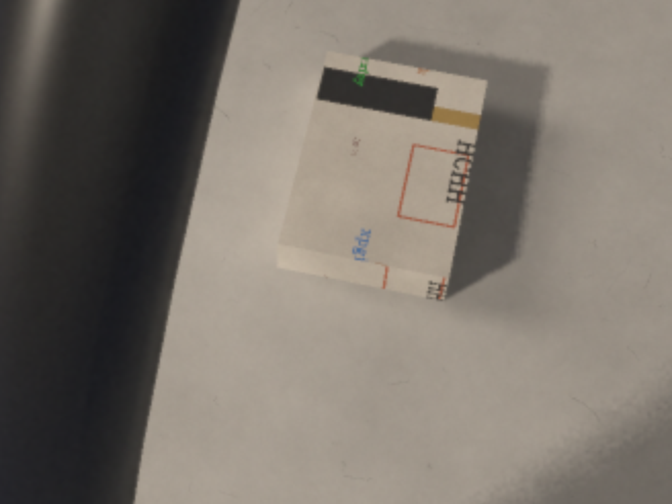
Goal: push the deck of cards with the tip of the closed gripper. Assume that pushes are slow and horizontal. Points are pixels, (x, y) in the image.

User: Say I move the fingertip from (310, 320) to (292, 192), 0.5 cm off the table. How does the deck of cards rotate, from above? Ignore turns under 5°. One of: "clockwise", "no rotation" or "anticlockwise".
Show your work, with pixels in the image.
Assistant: In the image, it goes mostly up.
The center of mass is at (383, 172). Projected to the push's height, it's at (382, 179).
The push's line passes left of the center of mass.
Pushing up, left of the center of mass, turns it clockwise.
Answer: clockwise
